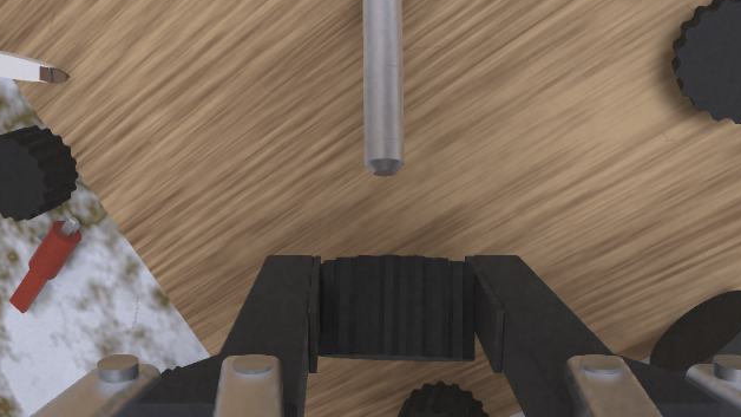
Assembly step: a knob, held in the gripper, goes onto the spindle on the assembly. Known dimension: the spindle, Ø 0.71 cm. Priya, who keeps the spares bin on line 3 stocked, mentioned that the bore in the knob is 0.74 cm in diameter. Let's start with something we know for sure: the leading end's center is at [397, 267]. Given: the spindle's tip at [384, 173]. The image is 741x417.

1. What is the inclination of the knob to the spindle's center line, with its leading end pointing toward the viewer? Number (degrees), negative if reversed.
1
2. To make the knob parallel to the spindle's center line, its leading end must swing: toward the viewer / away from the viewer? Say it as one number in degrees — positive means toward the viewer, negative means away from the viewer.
-1
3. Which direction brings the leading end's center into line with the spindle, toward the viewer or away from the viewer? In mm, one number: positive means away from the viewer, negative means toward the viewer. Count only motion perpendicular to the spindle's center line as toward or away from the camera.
-3.2
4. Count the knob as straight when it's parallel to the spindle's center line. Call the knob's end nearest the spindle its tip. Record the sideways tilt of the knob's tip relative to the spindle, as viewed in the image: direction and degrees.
Right, 2°
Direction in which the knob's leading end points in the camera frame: [0.03, -0.98, 0.20]
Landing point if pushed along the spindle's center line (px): [395, 178]
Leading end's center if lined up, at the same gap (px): [385, 264]
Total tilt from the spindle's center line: 2°
